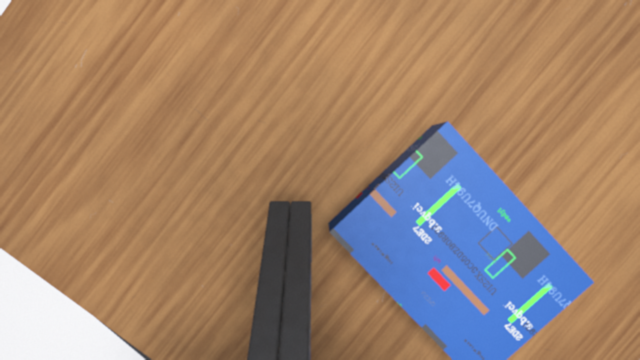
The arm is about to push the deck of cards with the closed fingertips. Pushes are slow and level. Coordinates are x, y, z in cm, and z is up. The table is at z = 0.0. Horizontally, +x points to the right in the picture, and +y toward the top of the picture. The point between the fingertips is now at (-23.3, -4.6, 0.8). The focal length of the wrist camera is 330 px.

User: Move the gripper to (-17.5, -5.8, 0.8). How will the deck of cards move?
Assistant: It slides along with almost no turn.

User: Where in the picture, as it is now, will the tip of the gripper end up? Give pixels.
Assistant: (436, 247)

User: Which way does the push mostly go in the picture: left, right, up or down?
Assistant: right

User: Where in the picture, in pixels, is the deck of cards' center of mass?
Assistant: (453, 251)

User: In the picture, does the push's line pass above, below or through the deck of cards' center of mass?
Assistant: Through it
